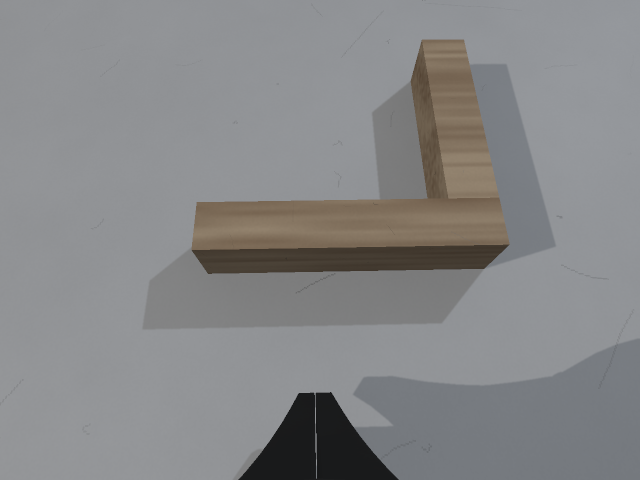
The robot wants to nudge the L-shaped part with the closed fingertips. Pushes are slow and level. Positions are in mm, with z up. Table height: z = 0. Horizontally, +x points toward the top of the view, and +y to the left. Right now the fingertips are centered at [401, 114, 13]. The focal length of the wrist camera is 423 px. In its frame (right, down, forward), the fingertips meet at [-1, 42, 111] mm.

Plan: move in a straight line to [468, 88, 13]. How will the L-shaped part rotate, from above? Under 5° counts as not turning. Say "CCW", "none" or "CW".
none

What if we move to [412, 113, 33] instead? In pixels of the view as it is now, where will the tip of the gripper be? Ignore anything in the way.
[320, 340]

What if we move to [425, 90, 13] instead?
[400, 307]

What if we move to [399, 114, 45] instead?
[314, 400]
